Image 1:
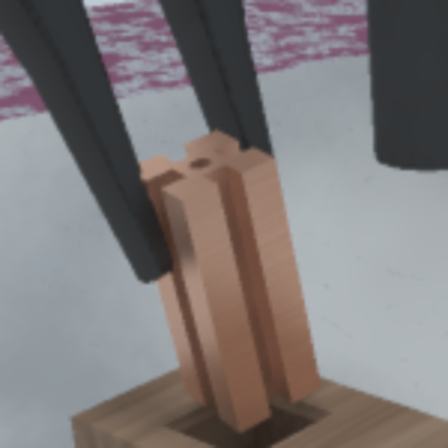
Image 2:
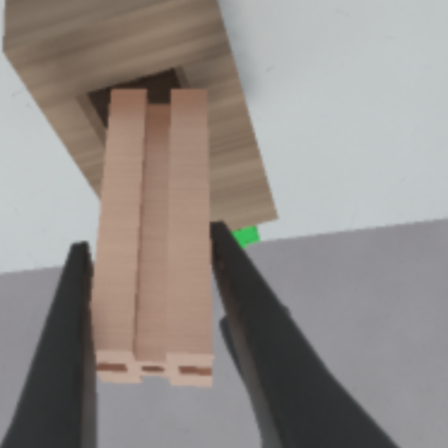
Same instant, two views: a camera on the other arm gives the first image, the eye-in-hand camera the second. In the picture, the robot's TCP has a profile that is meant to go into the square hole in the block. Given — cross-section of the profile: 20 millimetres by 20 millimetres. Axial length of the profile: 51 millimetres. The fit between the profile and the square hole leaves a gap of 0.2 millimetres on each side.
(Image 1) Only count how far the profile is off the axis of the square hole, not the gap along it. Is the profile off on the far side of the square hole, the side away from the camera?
Yes

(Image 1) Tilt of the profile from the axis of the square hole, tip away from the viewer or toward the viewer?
Away

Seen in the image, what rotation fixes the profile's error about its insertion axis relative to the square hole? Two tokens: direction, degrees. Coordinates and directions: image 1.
anticlockwise 12

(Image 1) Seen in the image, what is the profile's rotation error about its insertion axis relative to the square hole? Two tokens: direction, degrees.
clockwise 12

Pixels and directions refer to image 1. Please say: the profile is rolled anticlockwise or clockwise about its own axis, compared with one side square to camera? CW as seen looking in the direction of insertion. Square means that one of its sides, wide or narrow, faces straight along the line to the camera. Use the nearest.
Anticlockwise

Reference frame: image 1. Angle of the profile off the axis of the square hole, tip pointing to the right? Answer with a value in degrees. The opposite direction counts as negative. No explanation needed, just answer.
7

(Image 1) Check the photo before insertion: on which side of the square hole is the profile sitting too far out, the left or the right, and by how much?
The right, 1.6 mm

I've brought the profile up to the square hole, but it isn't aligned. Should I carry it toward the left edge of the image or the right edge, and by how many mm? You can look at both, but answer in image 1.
The left edge, 1.6 mm
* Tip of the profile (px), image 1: x=253, y=390
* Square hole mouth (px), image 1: x=248, y=419
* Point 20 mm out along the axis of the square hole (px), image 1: x=239, y=328
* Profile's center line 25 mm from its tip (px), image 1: x=229, y=286
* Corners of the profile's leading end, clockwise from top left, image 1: x=187, y=393, x=266, y=351, x=321, y=387, x=240, y=433
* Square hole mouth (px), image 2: x=143, y=114
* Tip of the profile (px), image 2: x=161, y=116
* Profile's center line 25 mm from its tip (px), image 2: x=157, y=222
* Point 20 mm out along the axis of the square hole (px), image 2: x=155, y=188
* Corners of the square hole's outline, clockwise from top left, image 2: x=86, y=99, x=175, y=73, x=195, y=127, x=114, y=150
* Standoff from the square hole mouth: 4.1 mm
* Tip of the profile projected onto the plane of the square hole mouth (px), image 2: x=158, y=102
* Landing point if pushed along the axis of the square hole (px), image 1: x=255, y=408
